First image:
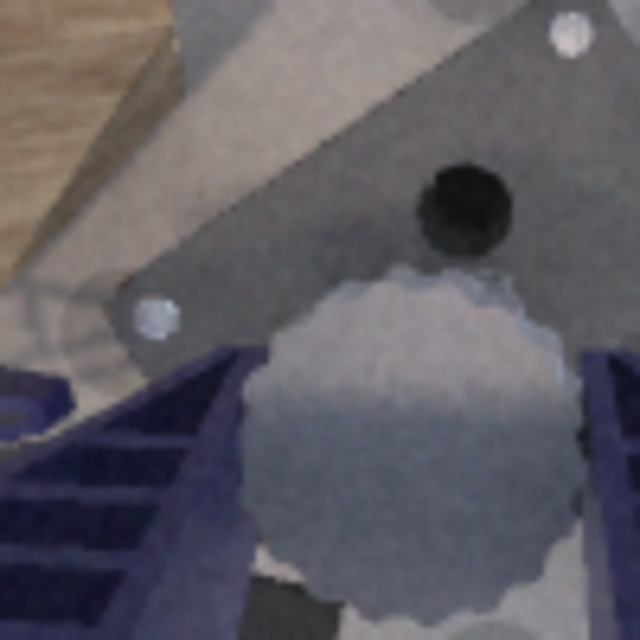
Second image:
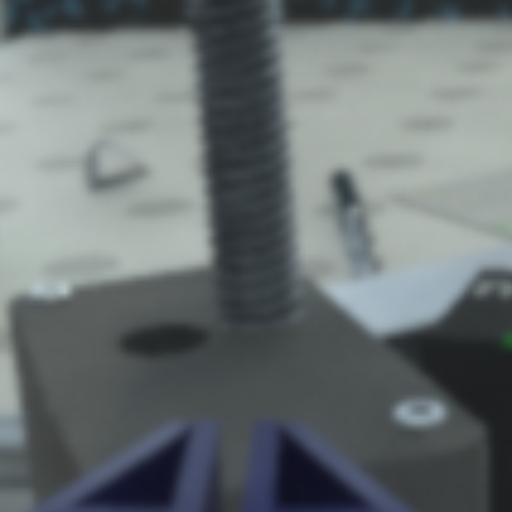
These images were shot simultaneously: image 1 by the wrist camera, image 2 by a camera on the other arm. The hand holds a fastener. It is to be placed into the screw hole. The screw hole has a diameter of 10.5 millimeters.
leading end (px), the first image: (481, 312)
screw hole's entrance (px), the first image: (465, 212)
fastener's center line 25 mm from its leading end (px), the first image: (461, 353)
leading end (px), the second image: (259, 315)
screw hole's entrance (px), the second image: (163, 339)
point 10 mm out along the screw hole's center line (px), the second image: (155, 253)
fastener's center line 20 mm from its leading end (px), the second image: (244, 138)
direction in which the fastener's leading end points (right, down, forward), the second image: [0.06, 0.95, 0.31]
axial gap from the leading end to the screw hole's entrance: 0.25 cm
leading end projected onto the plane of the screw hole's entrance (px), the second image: (261, 337)
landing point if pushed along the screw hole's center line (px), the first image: (481, 309)
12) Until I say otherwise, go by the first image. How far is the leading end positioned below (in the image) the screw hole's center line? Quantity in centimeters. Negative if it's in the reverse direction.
1.07
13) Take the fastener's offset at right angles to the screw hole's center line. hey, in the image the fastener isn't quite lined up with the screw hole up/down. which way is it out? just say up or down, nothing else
down
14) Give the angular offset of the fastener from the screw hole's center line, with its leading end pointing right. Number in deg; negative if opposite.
3.1
